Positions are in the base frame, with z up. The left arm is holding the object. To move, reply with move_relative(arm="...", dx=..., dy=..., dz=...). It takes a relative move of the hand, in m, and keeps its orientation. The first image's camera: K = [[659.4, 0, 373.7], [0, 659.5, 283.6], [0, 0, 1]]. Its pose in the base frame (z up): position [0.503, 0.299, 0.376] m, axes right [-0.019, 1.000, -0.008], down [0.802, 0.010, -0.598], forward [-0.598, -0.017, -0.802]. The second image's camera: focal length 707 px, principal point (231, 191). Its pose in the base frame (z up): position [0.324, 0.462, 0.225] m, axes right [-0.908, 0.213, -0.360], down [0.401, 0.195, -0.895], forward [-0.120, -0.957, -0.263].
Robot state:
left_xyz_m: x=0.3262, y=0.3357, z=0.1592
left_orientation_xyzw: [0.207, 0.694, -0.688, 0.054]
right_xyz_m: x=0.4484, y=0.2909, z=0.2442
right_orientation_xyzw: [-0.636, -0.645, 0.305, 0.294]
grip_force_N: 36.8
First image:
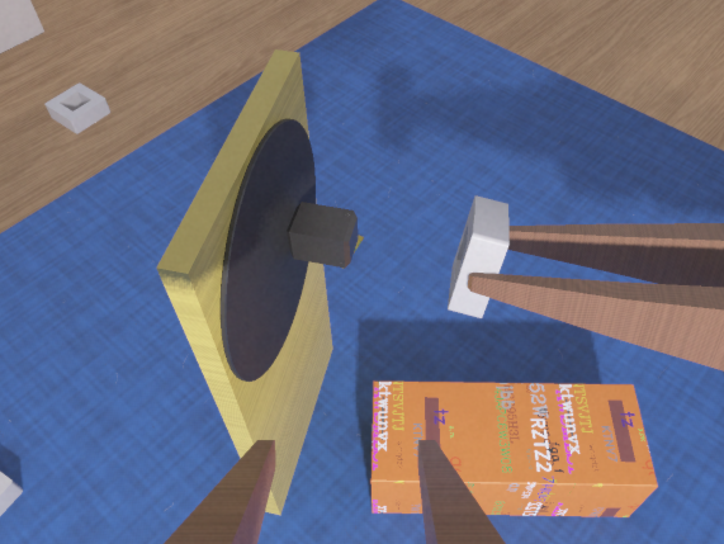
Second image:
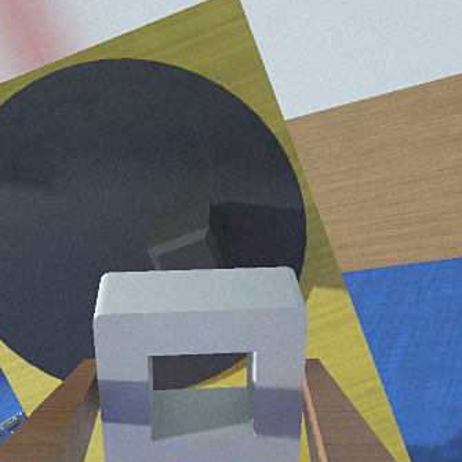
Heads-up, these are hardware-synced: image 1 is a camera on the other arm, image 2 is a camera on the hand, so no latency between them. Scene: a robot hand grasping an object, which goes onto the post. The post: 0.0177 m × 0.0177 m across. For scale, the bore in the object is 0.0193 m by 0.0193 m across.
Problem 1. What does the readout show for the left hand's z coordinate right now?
0.1592

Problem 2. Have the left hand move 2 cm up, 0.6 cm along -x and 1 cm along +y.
move_relative(arm="left", dx=-0.0060, dy=0.0100, dz=0.0200)

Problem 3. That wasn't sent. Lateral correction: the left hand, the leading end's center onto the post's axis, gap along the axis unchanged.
move_relative(arm="left", dx=0.0039, dy=-0.0008, dz=0.0000)
